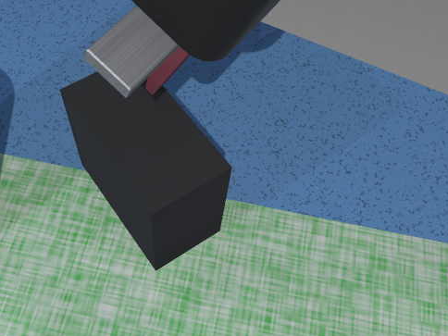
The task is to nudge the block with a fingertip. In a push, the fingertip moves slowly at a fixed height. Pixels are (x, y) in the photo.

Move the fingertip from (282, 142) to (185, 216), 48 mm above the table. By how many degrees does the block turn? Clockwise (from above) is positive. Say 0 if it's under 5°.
28

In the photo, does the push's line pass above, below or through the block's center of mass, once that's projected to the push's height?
Below it

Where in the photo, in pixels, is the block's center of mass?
(145, 165)

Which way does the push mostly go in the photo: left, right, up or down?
left
